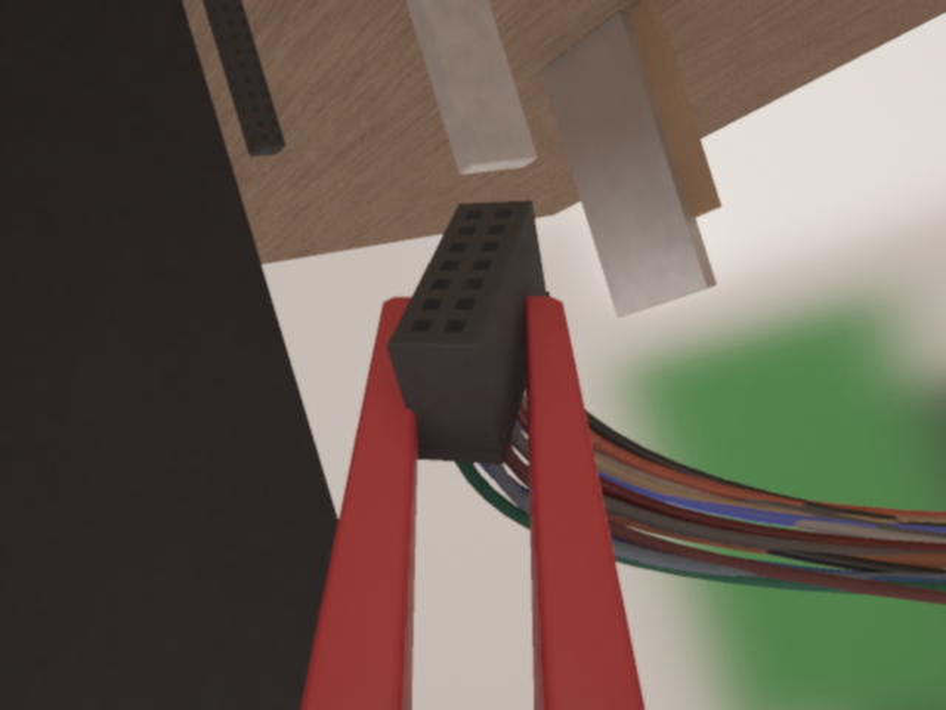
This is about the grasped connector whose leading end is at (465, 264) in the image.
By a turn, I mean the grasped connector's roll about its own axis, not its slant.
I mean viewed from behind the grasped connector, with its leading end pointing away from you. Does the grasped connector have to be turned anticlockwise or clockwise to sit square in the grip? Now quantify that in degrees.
Clockwise, 14.4°
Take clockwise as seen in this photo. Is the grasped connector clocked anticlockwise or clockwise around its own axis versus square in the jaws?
Clockwise
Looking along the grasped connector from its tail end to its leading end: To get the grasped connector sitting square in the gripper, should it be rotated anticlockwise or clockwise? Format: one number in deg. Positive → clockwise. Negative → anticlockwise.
14.4
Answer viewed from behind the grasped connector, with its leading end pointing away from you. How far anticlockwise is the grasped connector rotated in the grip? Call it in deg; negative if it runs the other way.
14.4
